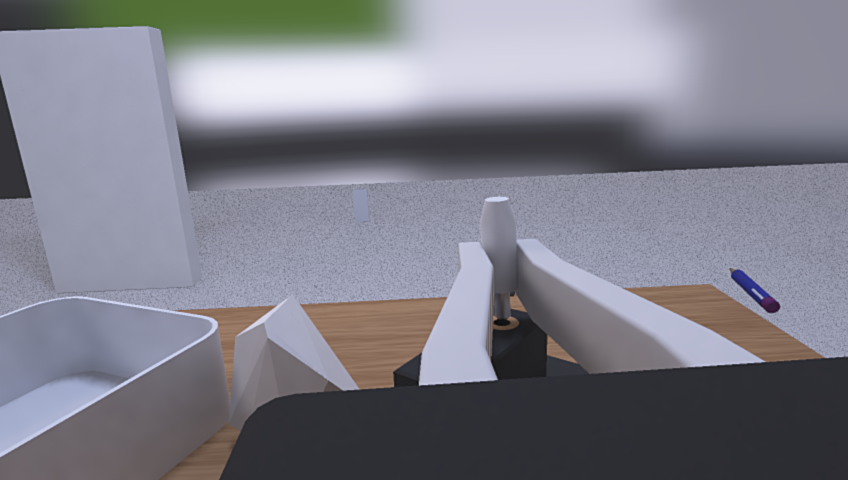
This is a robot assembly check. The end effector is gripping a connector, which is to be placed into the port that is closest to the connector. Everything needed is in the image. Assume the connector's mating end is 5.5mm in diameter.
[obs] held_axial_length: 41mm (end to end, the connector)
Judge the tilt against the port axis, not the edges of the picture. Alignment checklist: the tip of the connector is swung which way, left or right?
right
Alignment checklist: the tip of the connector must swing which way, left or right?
left
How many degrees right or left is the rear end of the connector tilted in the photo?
3° left.
